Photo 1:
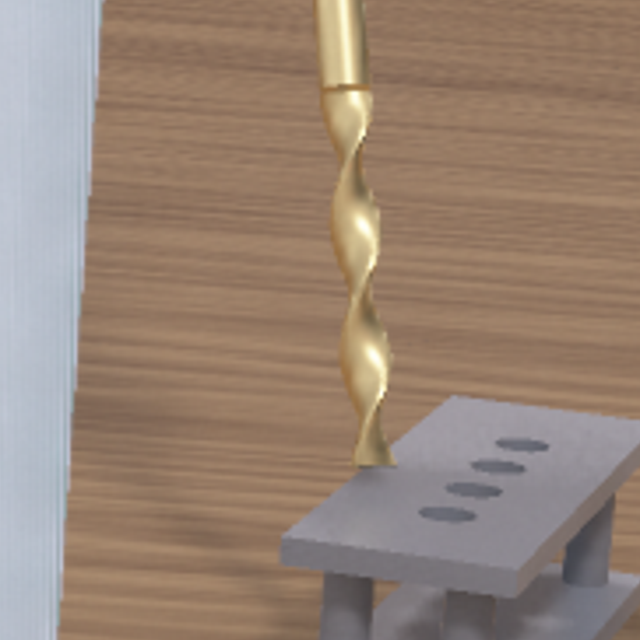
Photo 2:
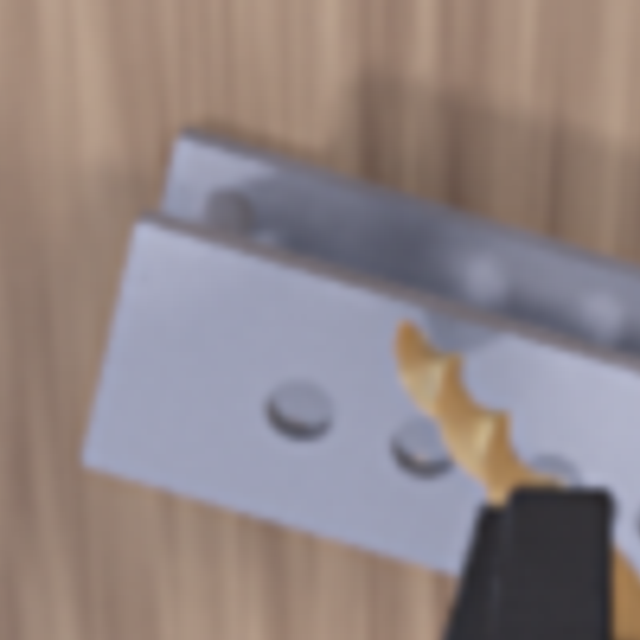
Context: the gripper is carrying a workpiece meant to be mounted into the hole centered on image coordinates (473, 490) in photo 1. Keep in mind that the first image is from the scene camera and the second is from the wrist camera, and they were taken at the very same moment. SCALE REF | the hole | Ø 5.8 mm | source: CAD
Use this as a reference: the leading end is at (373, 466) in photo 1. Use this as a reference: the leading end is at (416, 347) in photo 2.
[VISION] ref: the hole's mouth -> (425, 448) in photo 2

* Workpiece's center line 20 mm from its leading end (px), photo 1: (358, 268)
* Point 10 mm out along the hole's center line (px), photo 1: (481, 393)
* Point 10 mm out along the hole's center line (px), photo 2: (412, 510)
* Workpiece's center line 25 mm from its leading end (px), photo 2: (501, 459)
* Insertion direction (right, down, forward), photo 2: [0.09, -0.56, 0.83]
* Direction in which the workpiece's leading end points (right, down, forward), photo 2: [-0.25, -0.42, 0.87]
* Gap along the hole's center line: 0.19 cm
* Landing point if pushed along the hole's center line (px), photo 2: (418, 336)
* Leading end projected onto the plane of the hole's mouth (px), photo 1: (372, 484)
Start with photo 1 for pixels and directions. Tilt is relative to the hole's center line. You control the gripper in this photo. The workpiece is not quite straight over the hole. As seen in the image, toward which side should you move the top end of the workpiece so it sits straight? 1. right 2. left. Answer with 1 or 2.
1
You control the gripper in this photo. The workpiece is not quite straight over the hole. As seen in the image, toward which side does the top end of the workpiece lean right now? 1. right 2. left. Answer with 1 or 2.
2
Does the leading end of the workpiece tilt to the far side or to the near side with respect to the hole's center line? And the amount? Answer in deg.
19.5° to the near side
